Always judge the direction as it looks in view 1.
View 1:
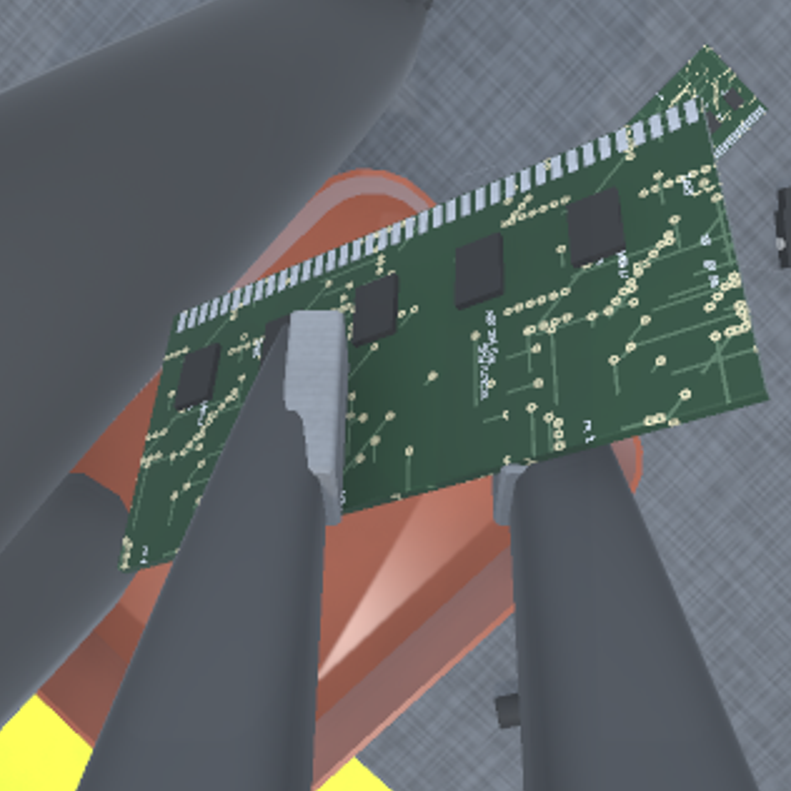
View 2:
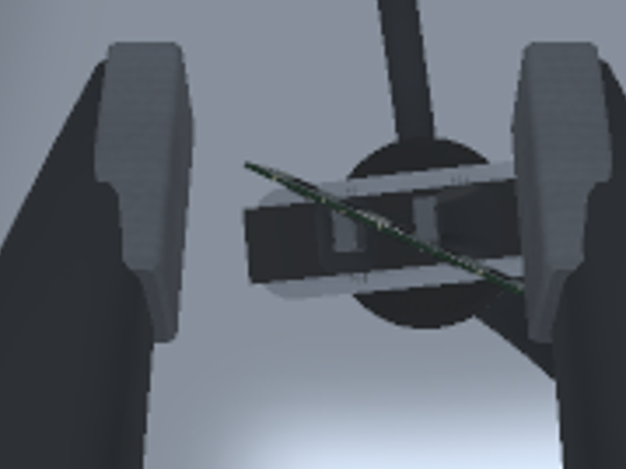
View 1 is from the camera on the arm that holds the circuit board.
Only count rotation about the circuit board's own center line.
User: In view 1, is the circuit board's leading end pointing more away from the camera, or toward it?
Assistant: Away
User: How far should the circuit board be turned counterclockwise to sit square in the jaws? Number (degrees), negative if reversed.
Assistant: -30.9
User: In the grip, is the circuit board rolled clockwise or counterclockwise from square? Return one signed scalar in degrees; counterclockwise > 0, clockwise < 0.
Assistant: 30.9
